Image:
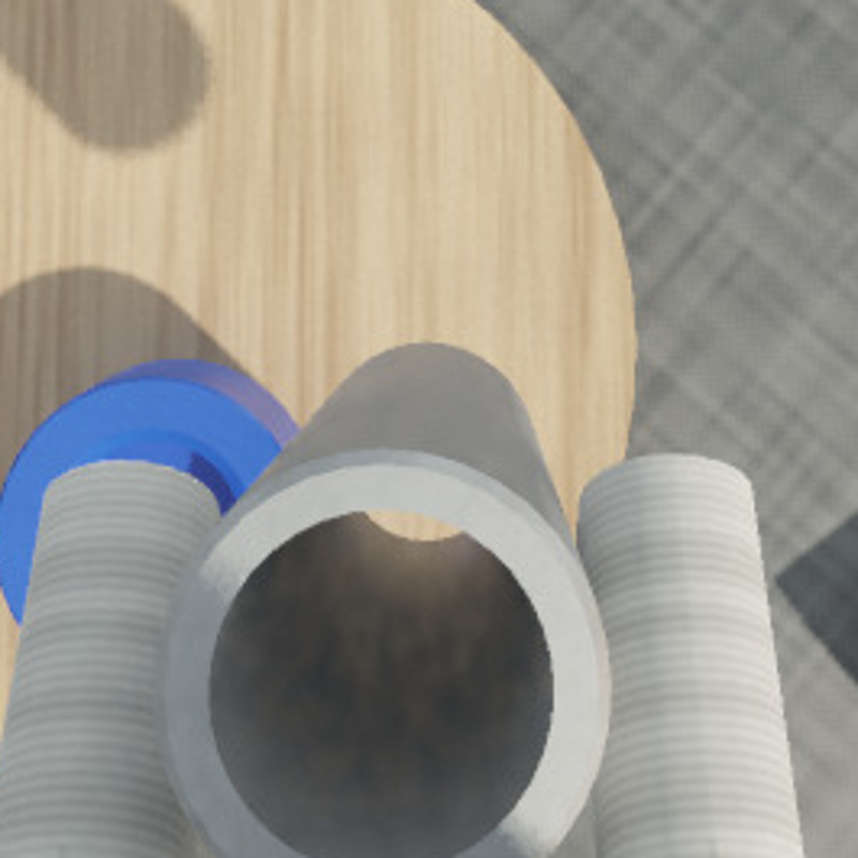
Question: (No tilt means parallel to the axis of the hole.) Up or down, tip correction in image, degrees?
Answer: Up 2.4°

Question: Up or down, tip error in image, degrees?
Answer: Down 2.4°

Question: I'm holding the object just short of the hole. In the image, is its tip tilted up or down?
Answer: Down

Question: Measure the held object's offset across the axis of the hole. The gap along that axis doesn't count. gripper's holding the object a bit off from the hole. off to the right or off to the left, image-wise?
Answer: to the right

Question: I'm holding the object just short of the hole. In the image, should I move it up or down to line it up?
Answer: down
